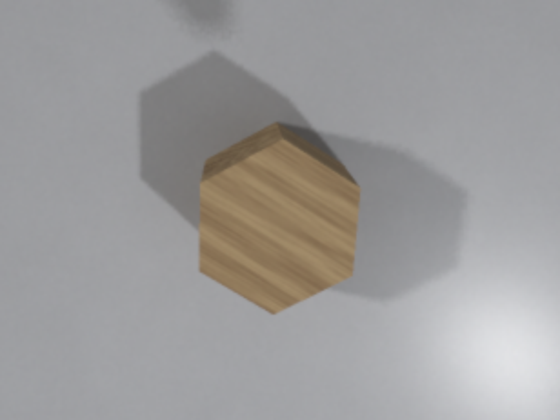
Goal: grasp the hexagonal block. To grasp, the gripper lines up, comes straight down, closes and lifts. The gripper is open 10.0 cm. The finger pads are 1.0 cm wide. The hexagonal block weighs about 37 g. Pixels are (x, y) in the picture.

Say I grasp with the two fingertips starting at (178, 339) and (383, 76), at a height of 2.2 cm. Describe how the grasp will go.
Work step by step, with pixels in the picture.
Way in: clear.
The fingers overlap it by 1.5 cm from their tips.
Width at the pads: 4.4 cm
Once gripped, the pads press on it about 5° from head-on.
Weight: about 37 g
Center of mass: (275, 214), 0.1 cm horizontally from the middle of where it's gripped
The pads can hold that.
Answer: It's held firmly, and lifts cleanly.
